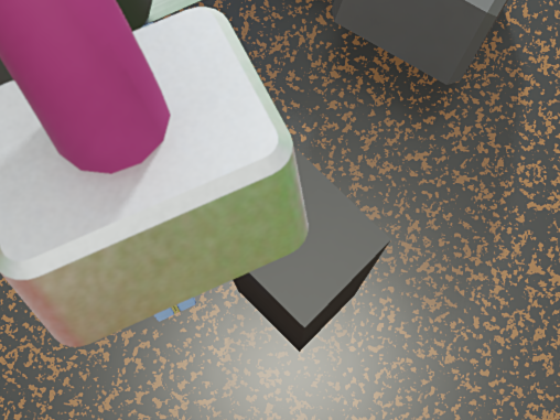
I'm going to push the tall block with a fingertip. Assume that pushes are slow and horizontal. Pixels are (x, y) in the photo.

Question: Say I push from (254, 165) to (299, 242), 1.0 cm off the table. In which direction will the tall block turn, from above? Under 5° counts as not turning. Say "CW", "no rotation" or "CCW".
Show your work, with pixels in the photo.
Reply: In the photo, it goes mostly down.
The center of mass is at (297, 270). Projected to the push's height, it's at (296, 289).
The push's line passes right of the center of mass.
Pushing down, right of the center of mass, turns it clockwise.
Answer: CW
